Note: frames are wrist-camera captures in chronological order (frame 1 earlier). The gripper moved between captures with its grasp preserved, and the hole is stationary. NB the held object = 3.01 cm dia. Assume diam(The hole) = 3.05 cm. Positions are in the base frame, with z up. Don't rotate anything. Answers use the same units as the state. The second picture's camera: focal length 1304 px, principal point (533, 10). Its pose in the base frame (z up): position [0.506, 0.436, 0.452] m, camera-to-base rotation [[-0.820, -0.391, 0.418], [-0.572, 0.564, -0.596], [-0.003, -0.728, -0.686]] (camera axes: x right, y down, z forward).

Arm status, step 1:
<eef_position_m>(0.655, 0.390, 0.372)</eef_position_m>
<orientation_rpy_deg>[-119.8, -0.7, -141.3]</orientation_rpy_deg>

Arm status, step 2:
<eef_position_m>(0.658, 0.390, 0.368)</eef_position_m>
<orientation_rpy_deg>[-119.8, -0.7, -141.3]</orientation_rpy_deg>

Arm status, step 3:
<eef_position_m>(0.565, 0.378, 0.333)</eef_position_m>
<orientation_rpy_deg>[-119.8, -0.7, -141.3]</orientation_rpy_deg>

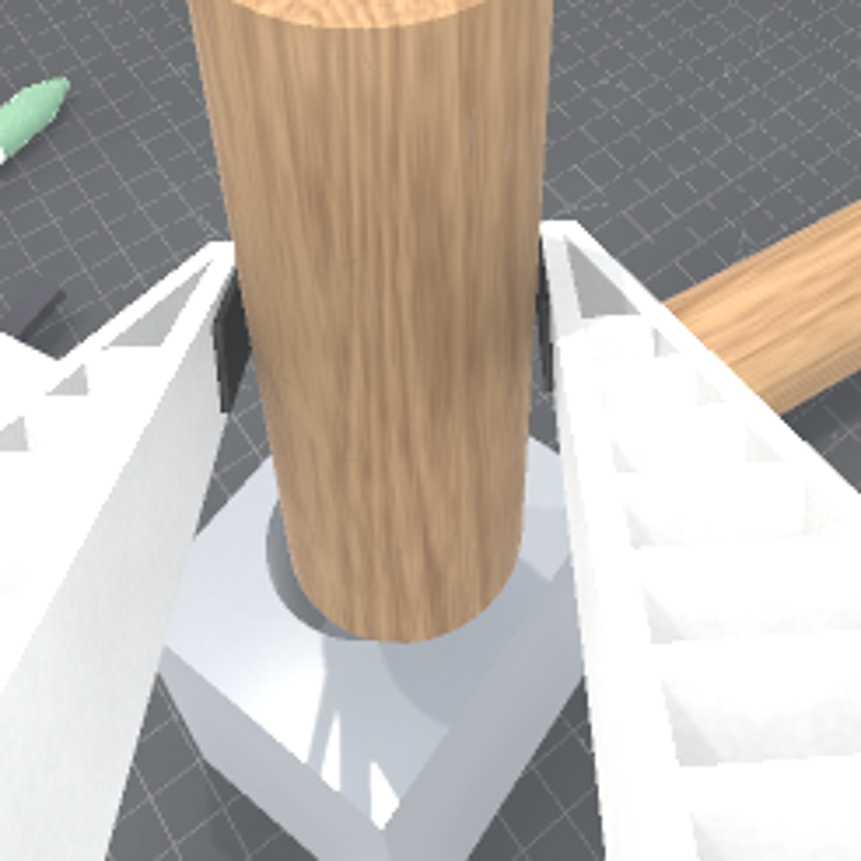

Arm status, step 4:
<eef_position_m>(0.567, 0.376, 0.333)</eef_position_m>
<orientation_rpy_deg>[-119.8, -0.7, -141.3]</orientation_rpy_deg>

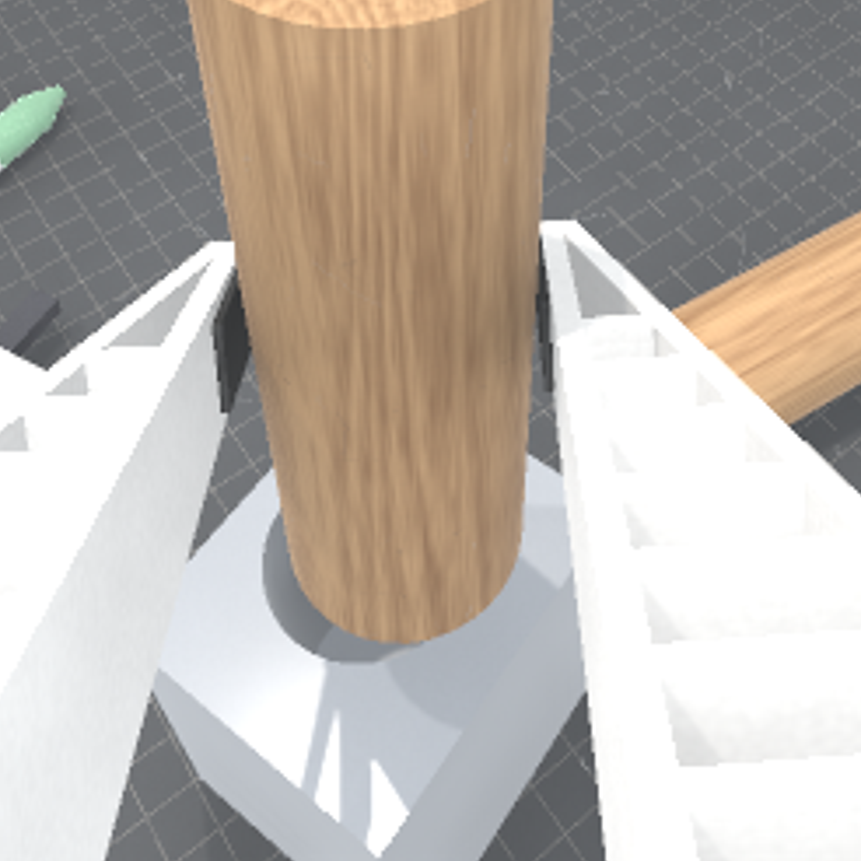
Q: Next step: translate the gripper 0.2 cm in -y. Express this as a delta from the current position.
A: (0.000, -0.002, 0.000)
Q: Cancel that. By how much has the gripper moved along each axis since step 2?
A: (-0.091, -0.014, -0.035)
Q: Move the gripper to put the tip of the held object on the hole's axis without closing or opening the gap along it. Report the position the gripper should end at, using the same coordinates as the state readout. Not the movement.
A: (0.577, 0.375, 0.333)
